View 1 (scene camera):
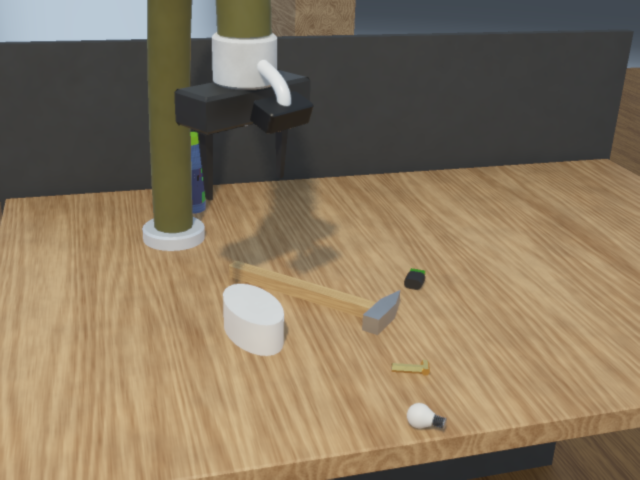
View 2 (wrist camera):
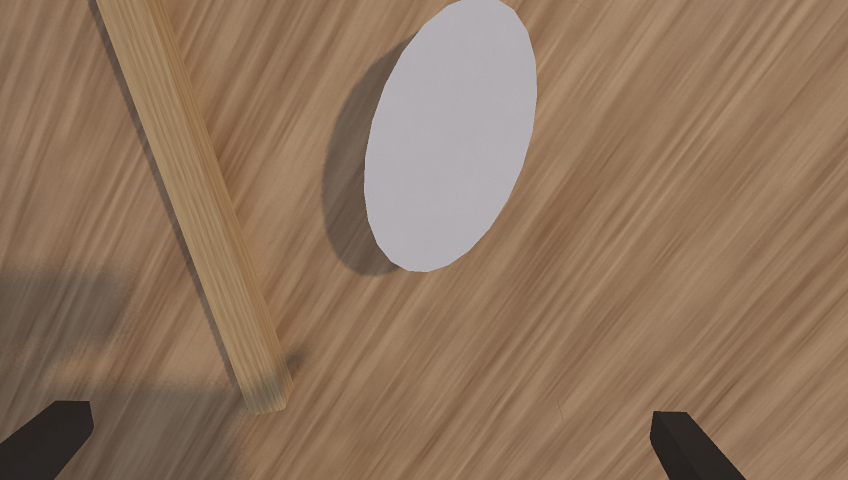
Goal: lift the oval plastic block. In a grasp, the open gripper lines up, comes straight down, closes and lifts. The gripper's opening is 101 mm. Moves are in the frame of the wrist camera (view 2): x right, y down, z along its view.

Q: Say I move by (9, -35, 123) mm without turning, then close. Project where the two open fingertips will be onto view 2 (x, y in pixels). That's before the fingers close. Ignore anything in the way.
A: (293, 231) and (553, 235)

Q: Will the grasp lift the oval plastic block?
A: No.
